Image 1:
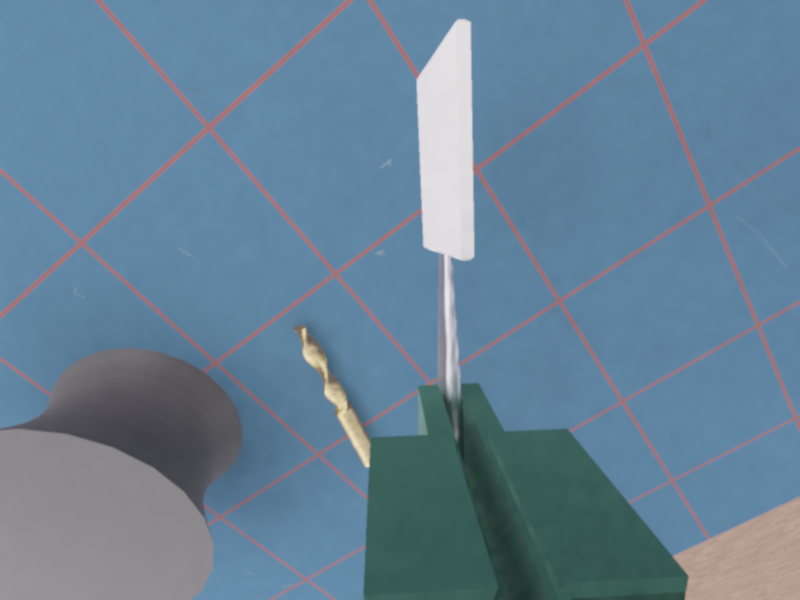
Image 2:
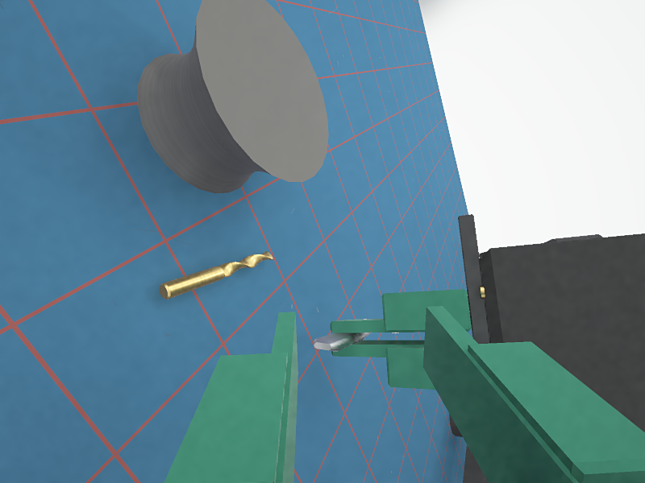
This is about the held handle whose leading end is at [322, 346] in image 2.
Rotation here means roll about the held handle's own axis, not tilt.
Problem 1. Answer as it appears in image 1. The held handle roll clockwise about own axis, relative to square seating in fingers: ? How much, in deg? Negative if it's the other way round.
-7.4
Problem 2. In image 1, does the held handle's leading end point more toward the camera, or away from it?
away
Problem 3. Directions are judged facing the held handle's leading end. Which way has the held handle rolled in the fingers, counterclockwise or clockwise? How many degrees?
clockwise, 7.4°
